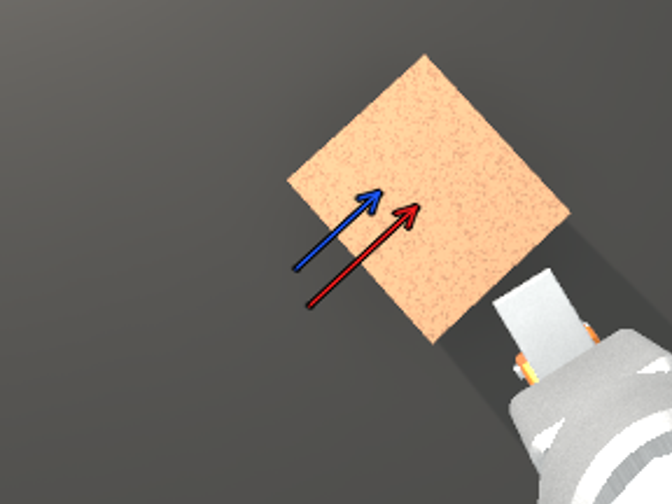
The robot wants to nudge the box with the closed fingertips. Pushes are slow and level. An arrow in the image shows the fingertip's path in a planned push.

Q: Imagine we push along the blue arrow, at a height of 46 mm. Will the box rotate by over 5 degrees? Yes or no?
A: Yes
